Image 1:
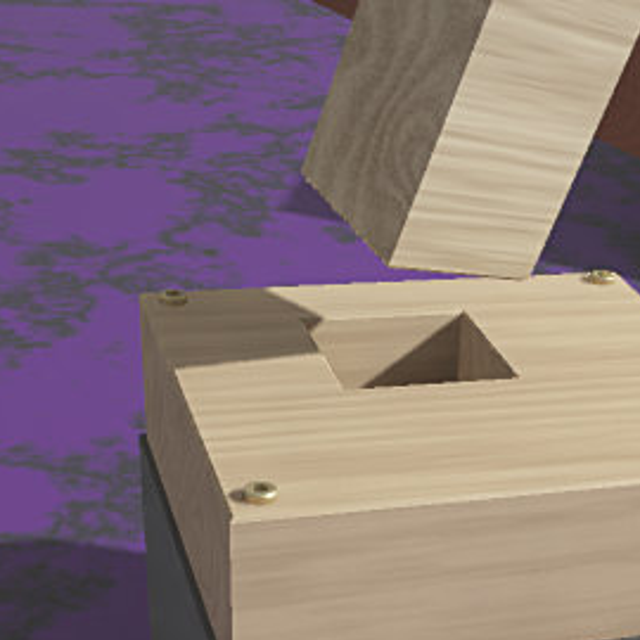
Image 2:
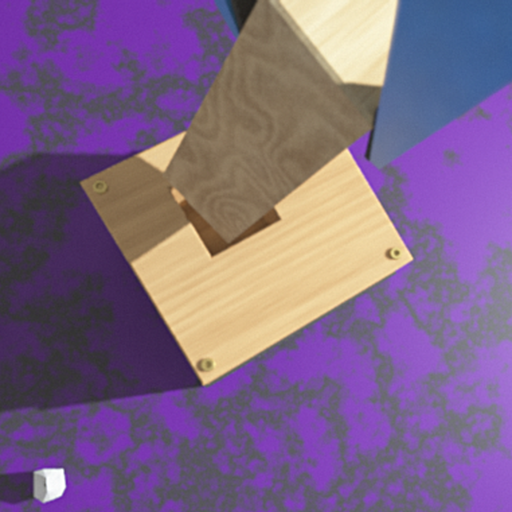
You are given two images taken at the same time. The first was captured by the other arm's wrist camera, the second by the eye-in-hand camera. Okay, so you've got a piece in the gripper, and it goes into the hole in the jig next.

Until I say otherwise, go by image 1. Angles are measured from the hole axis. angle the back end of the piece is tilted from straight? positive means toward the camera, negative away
+3°
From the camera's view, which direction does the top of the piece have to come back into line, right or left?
Left
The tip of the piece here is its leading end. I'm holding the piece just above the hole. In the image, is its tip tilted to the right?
No
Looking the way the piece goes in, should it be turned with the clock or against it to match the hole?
With it
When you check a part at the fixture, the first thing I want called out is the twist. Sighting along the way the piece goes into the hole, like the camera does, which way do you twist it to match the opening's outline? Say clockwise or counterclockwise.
clockwise
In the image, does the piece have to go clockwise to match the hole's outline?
Yes.
